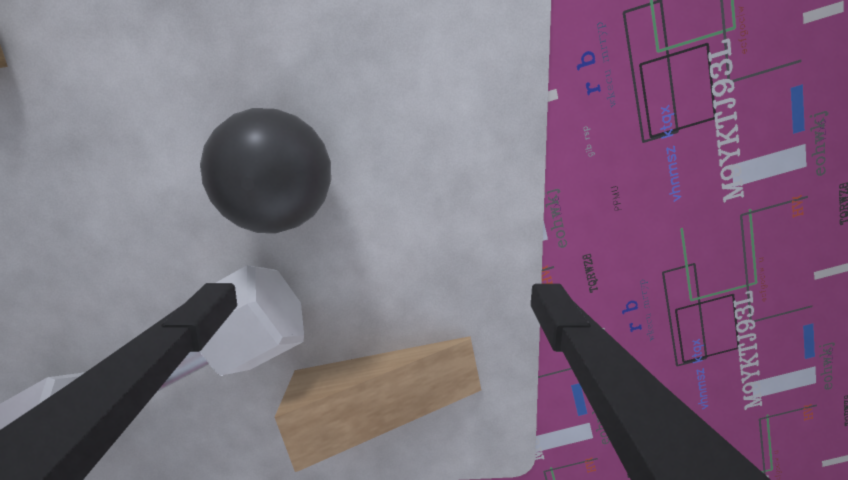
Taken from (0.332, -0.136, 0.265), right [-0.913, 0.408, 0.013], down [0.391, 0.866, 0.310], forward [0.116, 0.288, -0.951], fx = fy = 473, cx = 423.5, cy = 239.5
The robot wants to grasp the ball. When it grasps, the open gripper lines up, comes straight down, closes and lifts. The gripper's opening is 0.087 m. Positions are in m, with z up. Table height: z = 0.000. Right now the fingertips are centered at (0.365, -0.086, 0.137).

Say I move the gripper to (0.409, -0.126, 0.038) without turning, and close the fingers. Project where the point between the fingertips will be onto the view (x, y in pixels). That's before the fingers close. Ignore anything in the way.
(280, 172)

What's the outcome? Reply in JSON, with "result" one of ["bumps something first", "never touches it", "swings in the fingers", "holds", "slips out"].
{"result": "holds"}
